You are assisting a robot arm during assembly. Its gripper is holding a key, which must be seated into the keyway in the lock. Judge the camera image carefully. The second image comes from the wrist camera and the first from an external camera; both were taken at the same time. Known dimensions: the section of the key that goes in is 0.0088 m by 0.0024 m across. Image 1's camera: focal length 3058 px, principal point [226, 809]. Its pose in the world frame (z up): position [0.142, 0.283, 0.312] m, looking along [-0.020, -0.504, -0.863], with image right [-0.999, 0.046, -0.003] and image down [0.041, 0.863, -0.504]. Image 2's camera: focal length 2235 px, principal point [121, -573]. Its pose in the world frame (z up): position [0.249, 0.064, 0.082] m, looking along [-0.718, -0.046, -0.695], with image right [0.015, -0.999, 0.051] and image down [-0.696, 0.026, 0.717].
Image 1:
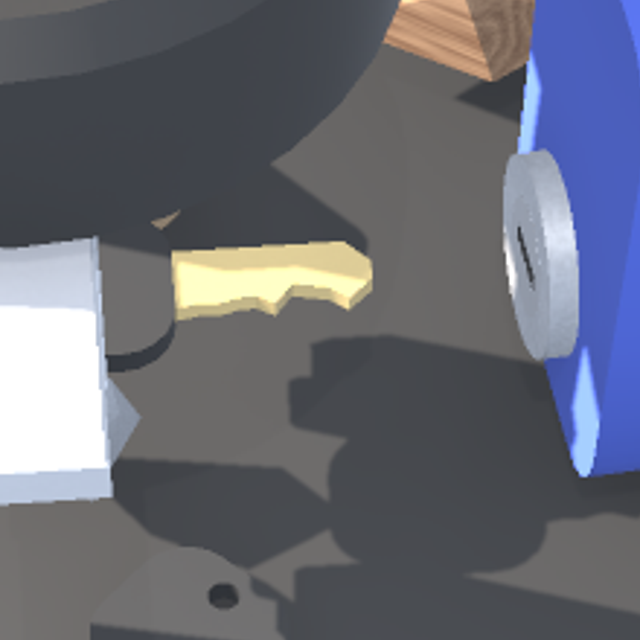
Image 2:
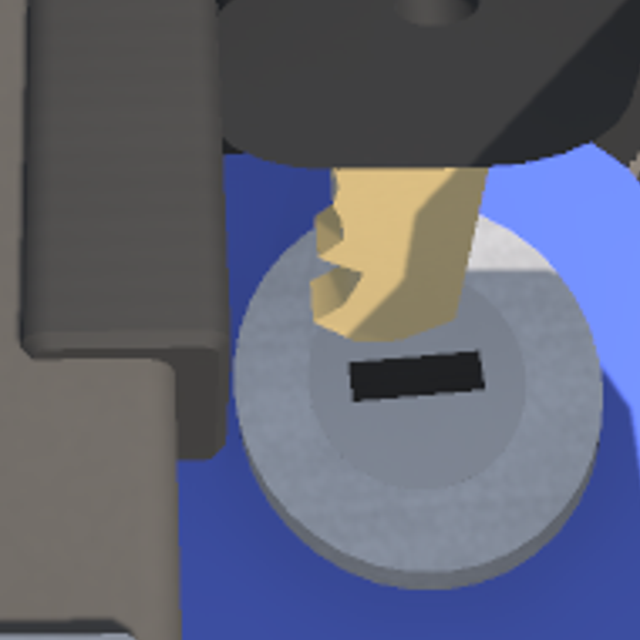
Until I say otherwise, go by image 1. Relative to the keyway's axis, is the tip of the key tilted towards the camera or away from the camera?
towards
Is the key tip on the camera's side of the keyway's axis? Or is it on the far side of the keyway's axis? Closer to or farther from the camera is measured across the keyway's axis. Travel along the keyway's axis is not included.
camera's side
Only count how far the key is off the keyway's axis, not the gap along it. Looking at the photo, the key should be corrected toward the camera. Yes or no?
No
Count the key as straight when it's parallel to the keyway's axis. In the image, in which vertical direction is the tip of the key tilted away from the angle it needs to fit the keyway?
Down
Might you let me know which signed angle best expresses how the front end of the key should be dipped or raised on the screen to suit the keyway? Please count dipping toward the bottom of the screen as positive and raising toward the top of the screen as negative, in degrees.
-4°
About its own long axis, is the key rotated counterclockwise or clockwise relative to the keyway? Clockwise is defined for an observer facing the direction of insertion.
clockwise
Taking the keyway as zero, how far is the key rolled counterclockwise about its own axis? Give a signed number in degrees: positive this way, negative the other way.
-2
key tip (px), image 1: [371, 275]
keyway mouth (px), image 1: [526, 257]
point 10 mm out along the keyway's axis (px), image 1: [445, 268]
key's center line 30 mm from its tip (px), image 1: [121, 291]
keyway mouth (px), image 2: [416, 376]
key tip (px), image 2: [375, 321]
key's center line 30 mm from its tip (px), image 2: [415, 80]
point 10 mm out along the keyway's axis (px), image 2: [414, 317]
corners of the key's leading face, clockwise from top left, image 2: [352, 301], [395, 301], [399, 340], [355, 341]
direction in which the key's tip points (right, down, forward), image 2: [0.01, 0.70, 0.72]
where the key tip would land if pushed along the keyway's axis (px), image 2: [383, 439]
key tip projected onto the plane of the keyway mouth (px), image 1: [533, 253]
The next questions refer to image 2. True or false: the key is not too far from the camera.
True
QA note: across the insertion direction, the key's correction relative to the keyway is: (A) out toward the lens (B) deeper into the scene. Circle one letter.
B
